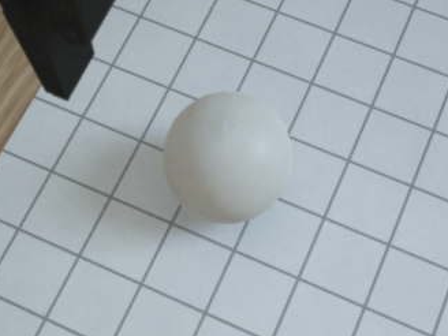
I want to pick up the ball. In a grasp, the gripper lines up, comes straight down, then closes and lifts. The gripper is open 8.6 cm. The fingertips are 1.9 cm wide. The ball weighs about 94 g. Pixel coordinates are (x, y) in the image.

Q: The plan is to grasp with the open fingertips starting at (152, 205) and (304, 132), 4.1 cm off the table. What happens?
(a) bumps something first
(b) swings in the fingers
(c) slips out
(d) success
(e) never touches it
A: d
